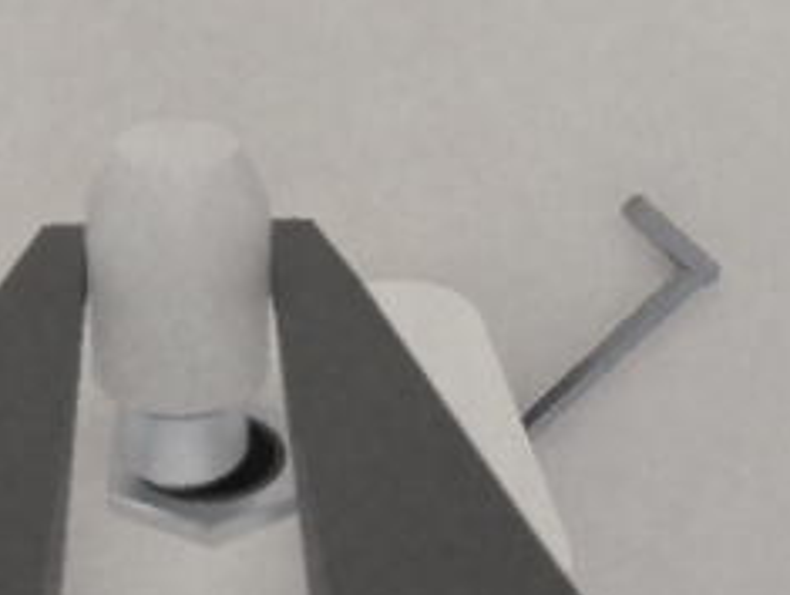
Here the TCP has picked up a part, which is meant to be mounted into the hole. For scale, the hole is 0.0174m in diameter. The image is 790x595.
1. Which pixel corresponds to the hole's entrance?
[209, 454]
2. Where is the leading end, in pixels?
[182, 460]
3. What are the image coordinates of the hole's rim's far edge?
[207, 416]
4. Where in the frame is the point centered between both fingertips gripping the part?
[178, 237]
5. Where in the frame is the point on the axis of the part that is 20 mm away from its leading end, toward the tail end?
[179, 320]
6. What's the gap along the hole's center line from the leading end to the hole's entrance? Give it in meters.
0.0014 m
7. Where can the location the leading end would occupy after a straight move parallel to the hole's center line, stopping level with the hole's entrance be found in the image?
[182, 470]
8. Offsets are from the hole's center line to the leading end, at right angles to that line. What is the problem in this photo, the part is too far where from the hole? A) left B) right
A
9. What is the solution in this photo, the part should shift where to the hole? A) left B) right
B
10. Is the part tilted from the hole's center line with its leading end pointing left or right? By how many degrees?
0 deg
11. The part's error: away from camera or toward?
Toward the camera.
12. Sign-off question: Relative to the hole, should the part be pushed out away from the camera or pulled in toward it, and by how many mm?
Out away from the camera, 3.2 mm
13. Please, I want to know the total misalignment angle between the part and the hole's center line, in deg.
1
